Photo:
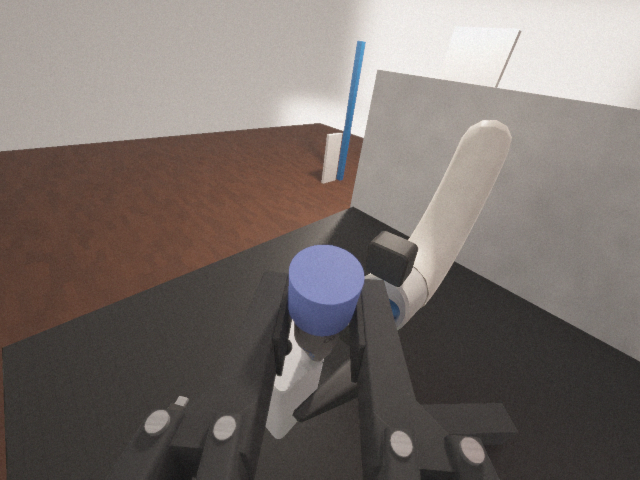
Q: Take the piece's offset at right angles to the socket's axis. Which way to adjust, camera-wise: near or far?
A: Far.
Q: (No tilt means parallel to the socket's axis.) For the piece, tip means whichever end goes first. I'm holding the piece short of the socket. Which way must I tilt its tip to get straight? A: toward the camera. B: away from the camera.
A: A
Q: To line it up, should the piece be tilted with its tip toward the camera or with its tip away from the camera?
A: Tilt it 9° with its tip toward the camera.
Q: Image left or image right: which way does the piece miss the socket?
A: Image right
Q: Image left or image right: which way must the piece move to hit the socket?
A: Image left
